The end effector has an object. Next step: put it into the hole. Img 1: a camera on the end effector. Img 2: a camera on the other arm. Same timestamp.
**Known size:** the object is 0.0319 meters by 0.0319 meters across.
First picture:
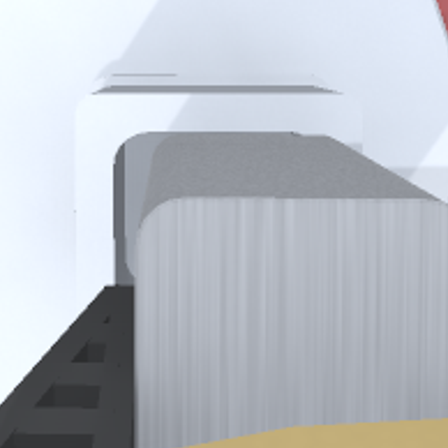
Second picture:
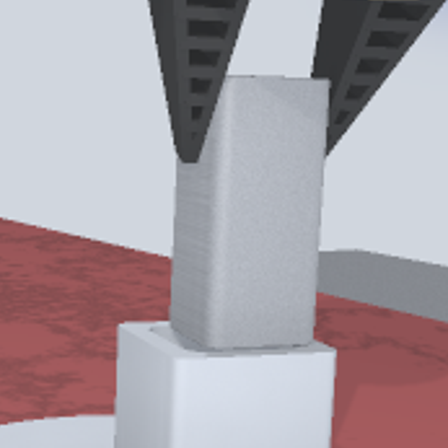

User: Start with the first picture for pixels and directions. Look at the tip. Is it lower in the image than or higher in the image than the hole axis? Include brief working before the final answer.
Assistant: Tip at (249, 232), hole at (218, 236)
Gap along the axis ≈ 0.3 mm
Pushed straight in, it lands at (249, 232)
Its miss has a component of 4.3 px up in the image
Scale that way ≈ 6.14 px/mm
Offset = 4.3 / 6.14 = 0.7 mm
Answer: higher
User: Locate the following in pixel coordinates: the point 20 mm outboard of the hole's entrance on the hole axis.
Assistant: (224, 261)
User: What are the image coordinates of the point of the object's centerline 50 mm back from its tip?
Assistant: (282, 313)
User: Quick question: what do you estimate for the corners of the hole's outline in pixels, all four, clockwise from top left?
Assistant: (113, 132), (323, 131), (323, 340), (114, 339)
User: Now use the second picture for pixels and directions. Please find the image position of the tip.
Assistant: (239, 334)
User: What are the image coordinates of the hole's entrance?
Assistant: (223, 336)
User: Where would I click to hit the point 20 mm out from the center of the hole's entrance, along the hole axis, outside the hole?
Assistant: (227, 263)
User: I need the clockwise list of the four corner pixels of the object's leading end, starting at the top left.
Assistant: (164, 324), (267, 321), (319, 345), (208, 349)
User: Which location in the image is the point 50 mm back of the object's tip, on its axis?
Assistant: (249, 150)
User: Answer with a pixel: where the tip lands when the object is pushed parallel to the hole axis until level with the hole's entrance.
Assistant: (239, 335)
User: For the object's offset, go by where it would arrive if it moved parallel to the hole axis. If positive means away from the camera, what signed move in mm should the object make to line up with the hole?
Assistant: -2.7 mm
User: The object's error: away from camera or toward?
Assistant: Away from the camera.
